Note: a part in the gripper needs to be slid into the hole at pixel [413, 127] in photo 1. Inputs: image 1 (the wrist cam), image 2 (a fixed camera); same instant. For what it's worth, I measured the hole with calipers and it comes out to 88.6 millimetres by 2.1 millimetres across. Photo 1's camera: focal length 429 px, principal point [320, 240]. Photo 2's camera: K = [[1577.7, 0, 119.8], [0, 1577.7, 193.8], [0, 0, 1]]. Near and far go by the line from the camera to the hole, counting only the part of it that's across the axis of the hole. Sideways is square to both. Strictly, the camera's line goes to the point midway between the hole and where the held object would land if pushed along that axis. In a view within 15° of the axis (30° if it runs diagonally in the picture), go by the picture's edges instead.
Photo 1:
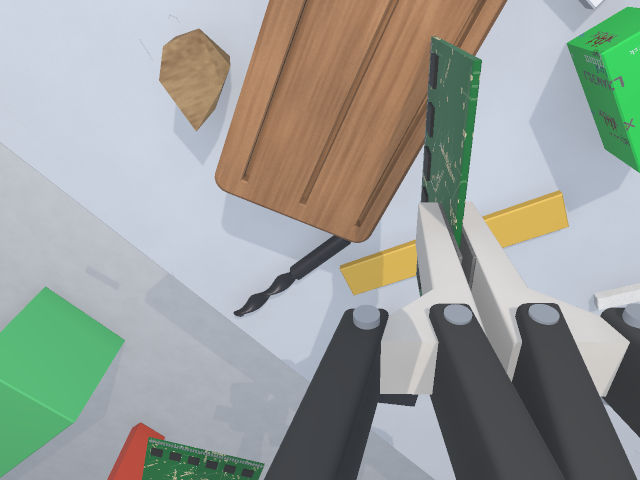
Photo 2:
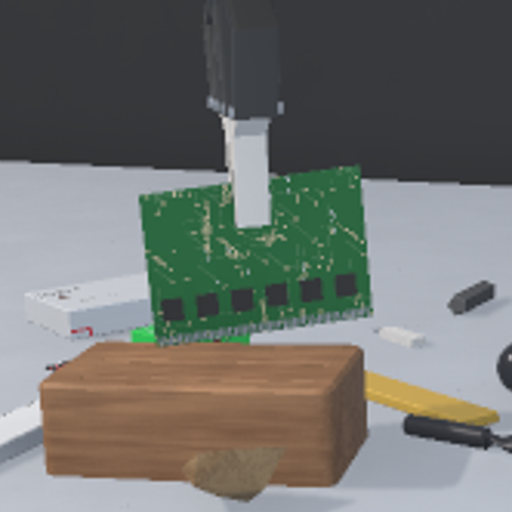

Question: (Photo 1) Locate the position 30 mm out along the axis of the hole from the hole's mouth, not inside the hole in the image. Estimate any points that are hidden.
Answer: [426, 158]
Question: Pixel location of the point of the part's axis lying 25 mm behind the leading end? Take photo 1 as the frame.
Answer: [434, 199]
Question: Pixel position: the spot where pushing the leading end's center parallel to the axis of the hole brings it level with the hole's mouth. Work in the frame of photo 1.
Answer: [423, 167]
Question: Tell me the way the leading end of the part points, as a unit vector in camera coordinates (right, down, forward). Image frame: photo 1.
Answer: [0.10, -0.49, 0.87]
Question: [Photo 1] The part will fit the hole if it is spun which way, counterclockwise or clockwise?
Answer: clockwise
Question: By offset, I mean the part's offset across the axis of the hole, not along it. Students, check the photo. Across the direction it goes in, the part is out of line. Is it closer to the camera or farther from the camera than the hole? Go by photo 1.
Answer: Farther
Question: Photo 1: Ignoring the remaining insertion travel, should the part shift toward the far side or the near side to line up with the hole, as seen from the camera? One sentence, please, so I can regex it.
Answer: It should shift toward the near side.
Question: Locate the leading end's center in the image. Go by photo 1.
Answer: [424, 171]
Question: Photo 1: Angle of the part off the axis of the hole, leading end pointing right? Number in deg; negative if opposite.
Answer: +1
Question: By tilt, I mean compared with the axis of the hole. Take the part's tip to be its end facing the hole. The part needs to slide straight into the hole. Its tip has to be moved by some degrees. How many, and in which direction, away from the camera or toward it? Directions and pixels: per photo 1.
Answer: 3 degrees, toward the camera.
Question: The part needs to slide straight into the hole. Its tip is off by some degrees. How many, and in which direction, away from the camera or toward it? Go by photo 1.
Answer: 3 degrees, away from the camera.
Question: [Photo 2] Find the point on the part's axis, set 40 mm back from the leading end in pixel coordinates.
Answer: [255, 233]
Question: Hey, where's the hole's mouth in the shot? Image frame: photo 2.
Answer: [230, 346]
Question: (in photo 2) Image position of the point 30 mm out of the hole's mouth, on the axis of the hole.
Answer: [225, 271]
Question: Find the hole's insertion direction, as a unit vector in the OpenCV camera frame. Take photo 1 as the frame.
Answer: [0.06, -0.53, 0.85]
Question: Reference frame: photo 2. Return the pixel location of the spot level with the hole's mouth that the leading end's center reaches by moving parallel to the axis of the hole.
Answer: [265, 340]
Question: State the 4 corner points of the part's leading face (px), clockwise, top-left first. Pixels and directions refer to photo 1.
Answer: [430, 43], [435, 43], [420, 269], [416, 269]
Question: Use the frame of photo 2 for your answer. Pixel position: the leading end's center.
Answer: [265, 331]
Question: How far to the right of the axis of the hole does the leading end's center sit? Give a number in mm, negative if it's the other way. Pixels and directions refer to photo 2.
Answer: +14
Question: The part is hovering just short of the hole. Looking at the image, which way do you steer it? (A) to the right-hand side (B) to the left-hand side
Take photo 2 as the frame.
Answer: B
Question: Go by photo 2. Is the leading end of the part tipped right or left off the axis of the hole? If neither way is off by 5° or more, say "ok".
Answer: ok
